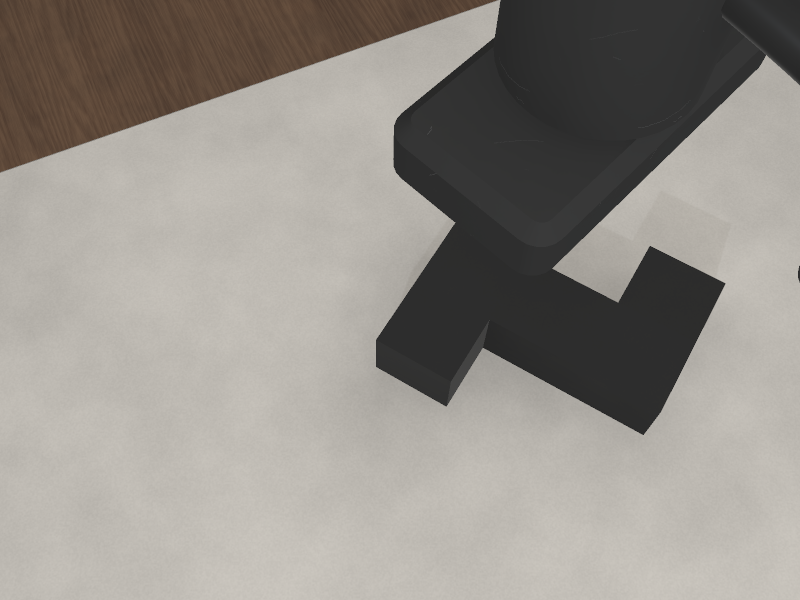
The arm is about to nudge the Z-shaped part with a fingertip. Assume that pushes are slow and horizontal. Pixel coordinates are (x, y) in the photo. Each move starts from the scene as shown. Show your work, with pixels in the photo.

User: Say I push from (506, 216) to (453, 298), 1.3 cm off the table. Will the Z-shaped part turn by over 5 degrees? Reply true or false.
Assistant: Center of mass: (548, 325)
Looking along the push, its line passes 3.4 cm right of the center of mass.
Pushing on the right turns it counterclockwise.
Answer: true

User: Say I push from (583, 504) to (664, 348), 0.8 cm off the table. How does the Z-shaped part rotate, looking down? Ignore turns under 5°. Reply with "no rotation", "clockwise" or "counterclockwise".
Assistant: Center of mass: (548, 325)
Looking along the push, its line passes 3.9 cm right of the center of mass.
Pushing on the right turns it counterclockwise.
Answer: counterclockwise
